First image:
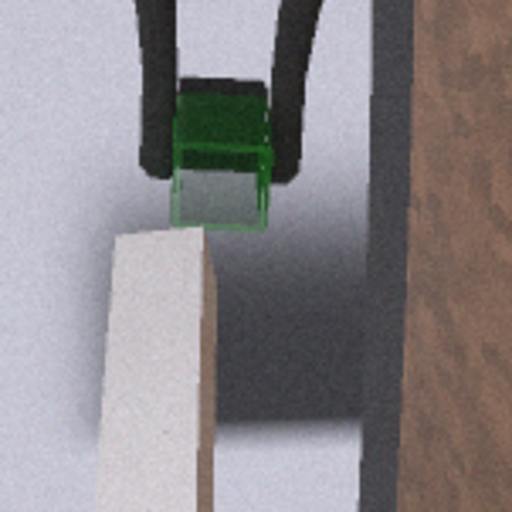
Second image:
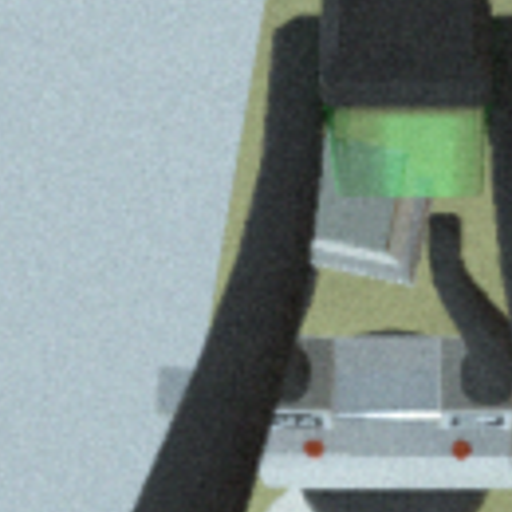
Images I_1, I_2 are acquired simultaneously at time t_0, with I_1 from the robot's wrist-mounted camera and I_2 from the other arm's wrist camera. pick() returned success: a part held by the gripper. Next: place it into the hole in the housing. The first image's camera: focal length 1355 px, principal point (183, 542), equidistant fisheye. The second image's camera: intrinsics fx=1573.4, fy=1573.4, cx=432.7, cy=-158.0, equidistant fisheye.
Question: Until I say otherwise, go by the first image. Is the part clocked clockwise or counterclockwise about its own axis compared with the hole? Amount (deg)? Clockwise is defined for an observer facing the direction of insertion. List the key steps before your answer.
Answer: Across its tip, its midline runs from (127, 262) to (207, 254)
Matched to the hole, that would run from (127, 257) to (207, 260)
So it's rolled about 12° counterclockwise
Answer: counterclockwise, 12°
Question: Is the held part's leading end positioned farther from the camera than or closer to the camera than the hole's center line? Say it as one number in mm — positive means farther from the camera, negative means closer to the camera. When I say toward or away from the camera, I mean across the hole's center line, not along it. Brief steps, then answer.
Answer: The first image: tip at (167, 258), hole at (221, 187)
The second image: tip at (346, 191), hole at (409, 130)
Let g be the gap along the axis, d the offset away from the first image's camera, and s the offset to the right in the first image
s ≈ -7.8 mm
In the first image it looks 10.2 mm out along the axis: 0.44 g + 0.9 d + 0.04 s = 10.2
In the second image it looks 7.2 mm out along the axis: 0.4 g - 0.91 d + 0.05 s = 7.2
Solving: g = 21.6 mm, d = 1.1 mm
Answer: 1.1
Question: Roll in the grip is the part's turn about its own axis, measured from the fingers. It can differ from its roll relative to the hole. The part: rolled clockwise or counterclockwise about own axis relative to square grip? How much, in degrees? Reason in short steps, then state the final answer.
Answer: Across its tip, its midline runs from (127, 262) to (207, 254)
Square in the fingers, that would run from (127, 257) to (207, 260)
So it's rolled about 12° counterclockwise
Answer: counterclockwise, 12°
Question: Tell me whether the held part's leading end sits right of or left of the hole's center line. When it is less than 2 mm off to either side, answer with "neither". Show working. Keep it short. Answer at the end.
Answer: Tip at (167, 258), hole at (221, 187)
Gap along the axis ≈ 21.5 mm
Pushed straight in, it lands at (171, 193)
Its miss has a component of 49.5 px left
Scale that way ≈ 6.33 px/mm
Offset = 49.5 / 6.33 = 7.8 mm
Answer: left
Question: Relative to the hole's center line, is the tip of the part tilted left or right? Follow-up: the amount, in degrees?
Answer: 0°
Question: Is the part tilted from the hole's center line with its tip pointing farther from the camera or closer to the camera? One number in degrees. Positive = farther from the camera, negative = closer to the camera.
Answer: -18
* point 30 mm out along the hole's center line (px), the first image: (221, 281)
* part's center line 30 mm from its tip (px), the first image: (159, 424)
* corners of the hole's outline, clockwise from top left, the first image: (181, 149), (264, 153), (259, 225), (178, 221)
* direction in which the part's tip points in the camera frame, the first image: [0.03, -0.85, 0.52]
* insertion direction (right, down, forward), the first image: [0.02, -0.66, 0.75]
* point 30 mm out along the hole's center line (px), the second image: (413, 227)
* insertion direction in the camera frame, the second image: [0.00, -0.56, -0.83]
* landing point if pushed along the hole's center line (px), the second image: (337, 118)
